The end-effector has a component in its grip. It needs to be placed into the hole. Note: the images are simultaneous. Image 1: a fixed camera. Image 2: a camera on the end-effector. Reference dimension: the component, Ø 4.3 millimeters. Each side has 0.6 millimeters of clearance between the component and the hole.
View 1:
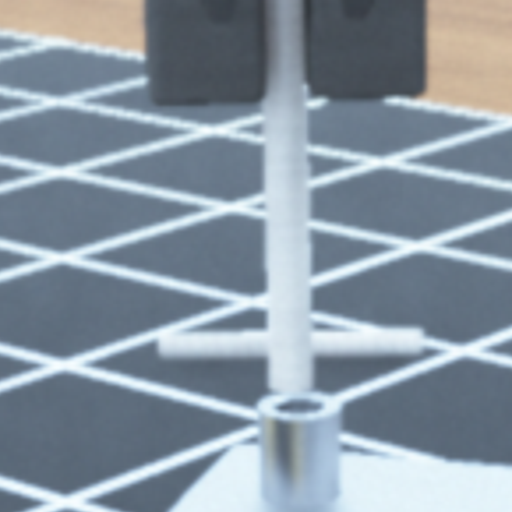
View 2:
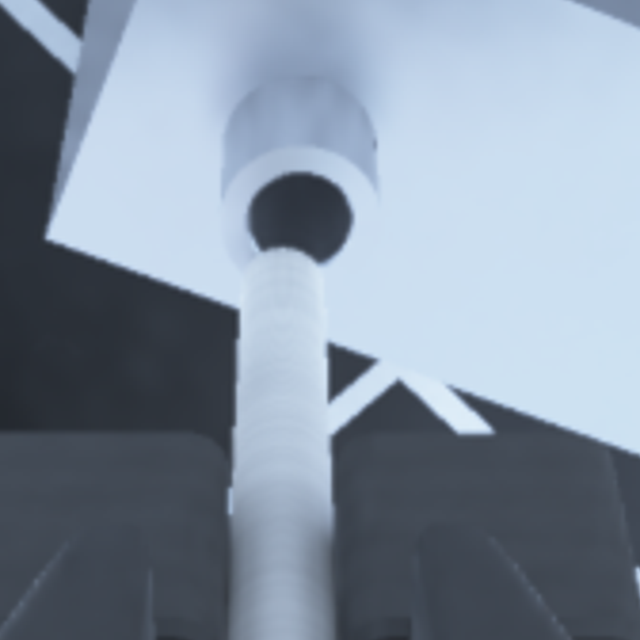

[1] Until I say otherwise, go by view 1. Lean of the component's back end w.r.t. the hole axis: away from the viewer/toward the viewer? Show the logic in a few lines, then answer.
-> If it were straight, the component would be seen about 72° from end-on
It's seen about 78° from end-on
Its back end leans 78 - 72 = 6° away from the viewer, so its tip points toward the viewer
Answer: away

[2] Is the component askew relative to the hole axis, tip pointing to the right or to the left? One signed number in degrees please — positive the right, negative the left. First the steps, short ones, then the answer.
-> Tip at (291, 387)
30 mm back along its center line: (284, 81)
If it were straight, that would be at (287, 87)
The difference has a component of 2.8 px to the left
At about 10.36 px/mm, that's 2.8 / 10.36 = 0.3 mm
Its back end leans asin(0.3 / 30) = 1° that way, so its tip points to the right
Answer: +1

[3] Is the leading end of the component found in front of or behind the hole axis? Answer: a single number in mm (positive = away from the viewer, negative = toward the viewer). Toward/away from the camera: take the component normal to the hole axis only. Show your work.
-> View 1: tip at (291, 387), hole at (299, 405)
View 2: tip at (282, 287), hole at (300, 222)
Let g be the gap along the axis, d the offset away from view 1's camera, and s the offset to the right in view 1
s ≈ -0.7 mm
In view 1 it looks 1.8 mm out along the axis: 0.95 g + 0.31 d = 1.8
In view 2 it looks 3.3 mm out along the axis: 0.42 g - 0.9 d + 0.09 s = 3.3
Solving: g = 2.7 mm, d = -2.5 mm
Answer: -2.5
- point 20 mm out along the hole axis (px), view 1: (296, 211)
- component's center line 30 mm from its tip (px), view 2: (282, 548)
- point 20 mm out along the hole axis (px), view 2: (302, 411)
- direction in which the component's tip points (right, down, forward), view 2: [0.00, -0.49, 0.87]
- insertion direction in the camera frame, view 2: [0.00, -0.58, 0.81]
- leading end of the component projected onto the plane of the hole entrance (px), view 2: (282, 264)
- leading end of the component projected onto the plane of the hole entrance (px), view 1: (292, 413)
